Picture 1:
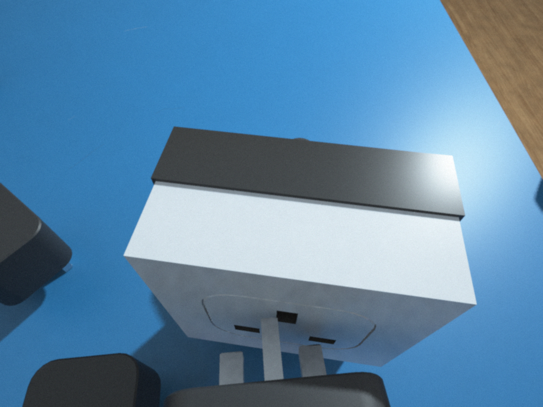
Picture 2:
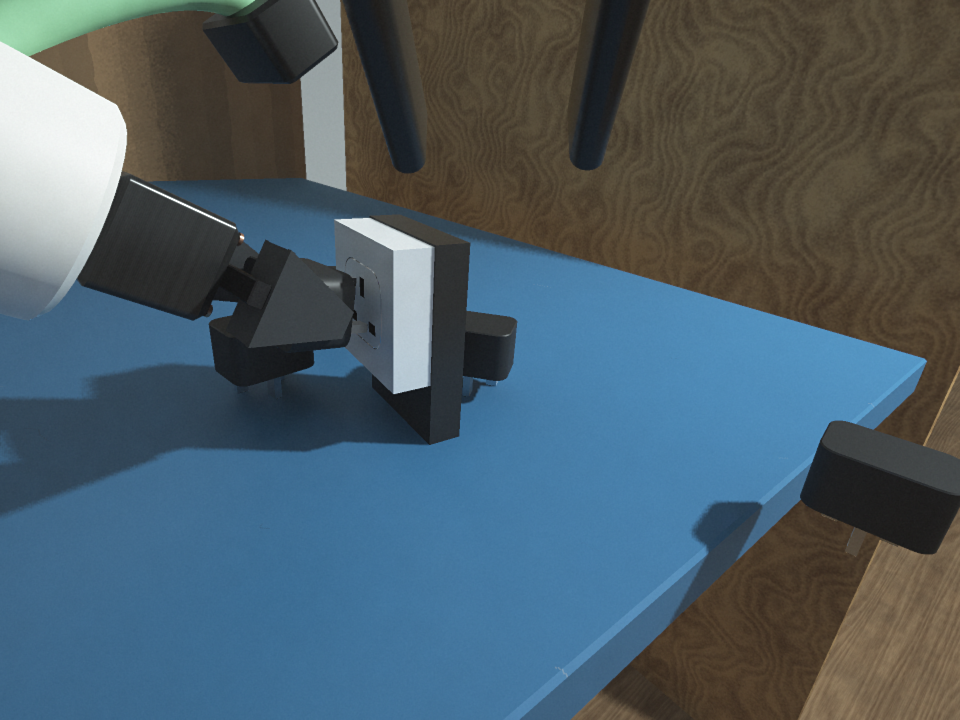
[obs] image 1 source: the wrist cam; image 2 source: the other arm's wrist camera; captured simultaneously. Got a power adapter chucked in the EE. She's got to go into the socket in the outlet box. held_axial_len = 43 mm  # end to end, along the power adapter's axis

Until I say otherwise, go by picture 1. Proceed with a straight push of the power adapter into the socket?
No. Swing the power adapter's rear end 13° to the left and 10° further from the camera, pivoting on its tip. Shift the power adapter 0.0037 m to the right. Then slide it straight in.
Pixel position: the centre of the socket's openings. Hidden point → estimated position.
(285, 325)
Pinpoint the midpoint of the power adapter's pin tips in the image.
(270, 336)
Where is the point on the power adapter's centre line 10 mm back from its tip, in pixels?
(273, 377)
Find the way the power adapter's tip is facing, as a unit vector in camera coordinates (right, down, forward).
[-0.08, -0.71, 0.70]
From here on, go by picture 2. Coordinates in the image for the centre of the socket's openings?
(362, 302)
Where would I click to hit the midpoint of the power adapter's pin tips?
(352, 300)
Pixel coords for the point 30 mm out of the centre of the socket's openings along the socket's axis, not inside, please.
(298, 310)
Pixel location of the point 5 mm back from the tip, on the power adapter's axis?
(343, 301)
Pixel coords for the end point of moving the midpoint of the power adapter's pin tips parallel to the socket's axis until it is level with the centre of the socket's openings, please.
(359, 300)
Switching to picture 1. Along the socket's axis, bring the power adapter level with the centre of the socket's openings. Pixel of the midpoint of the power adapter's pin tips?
(271, 323)
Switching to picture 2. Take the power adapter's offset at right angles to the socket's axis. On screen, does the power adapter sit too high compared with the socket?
Yes
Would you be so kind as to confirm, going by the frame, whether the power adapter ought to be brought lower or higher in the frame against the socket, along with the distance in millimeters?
Lower, 1.4 mm
